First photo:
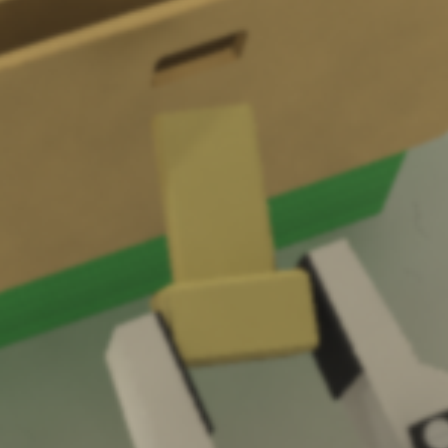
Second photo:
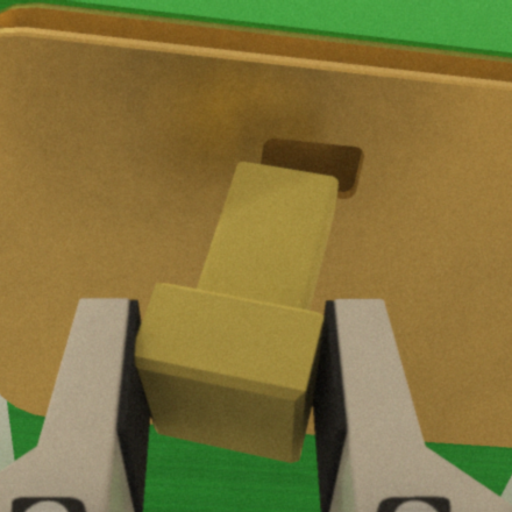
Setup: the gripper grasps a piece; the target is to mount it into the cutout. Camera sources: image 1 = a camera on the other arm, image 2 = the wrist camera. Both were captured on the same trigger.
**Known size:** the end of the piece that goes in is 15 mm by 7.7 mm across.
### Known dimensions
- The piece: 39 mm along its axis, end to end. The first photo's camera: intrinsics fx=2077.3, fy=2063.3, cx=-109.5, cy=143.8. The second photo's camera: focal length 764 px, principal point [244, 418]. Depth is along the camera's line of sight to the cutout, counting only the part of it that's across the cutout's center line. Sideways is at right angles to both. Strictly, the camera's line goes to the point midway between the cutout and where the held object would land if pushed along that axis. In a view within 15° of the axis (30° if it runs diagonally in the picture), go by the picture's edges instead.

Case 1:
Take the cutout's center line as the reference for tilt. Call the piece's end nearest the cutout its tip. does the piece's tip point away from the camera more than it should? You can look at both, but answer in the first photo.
no
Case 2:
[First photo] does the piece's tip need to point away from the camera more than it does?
yes
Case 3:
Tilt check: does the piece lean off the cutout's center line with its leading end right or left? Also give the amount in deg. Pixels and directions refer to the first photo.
21° right
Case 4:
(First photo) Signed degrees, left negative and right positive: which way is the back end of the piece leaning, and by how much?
-21°
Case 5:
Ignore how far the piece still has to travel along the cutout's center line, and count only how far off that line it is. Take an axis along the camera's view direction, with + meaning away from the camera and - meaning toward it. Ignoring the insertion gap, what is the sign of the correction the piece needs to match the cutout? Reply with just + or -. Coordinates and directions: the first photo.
+
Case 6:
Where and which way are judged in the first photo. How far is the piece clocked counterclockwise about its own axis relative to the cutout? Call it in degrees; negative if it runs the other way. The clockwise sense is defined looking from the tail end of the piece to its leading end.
+6
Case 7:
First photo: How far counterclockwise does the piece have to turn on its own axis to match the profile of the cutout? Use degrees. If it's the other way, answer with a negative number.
-6
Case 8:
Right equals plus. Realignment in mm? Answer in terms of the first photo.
3.8 mm
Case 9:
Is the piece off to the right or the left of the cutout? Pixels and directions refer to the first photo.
It's off to the left.
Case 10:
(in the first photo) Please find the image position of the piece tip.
[201, 112]
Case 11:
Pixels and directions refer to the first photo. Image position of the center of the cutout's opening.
[199, 59]
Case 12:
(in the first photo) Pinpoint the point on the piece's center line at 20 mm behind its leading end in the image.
[219, 239]
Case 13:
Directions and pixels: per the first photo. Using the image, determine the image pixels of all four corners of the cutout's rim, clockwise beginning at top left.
[156, 58], [249, 27], [240, 59], [149, 89]
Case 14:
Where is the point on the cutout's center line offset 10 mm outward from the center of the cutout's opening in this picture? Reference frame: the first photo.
[227, 108]
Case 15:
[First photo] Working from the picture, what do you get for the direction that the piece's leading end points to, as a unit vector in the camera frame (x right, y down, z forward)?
[-0.12, -0.98, 0.15]
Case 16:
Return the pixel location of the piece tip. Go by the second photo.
[287, 187]
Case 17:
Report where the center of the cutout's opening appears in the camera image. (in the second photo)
[310, 169]
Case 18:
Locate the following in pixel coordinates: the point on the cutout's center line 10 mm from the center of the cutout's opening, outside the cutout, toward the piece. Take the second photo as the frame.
[316, 199]
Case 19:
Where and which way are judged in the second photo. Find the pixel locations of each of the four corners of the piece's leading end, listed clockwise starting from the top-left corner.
[237, 160], [339, 177], [334, 213], [239, 197]
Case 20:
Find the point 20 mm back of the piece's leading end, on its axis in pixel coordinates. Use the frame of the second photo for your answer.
[255, 297]
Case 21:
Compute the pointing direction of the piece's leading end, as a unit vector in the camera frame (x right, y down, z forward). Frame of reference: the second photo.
[0.24, -0.88, 0.41]
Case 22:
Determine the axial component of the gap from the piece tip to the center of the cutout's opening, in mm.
10.0
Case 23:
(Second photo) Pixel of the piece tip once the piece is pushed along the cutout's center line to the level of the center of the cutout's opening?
[282, 158]
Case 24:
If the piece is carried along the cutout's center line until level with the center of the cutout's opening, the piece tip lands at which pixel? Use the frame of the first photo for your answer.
[173, 62]
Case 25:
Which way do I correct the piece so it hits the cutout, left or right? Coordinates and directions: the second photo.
right
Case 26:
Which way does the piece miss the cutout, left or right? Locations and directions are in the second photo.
left
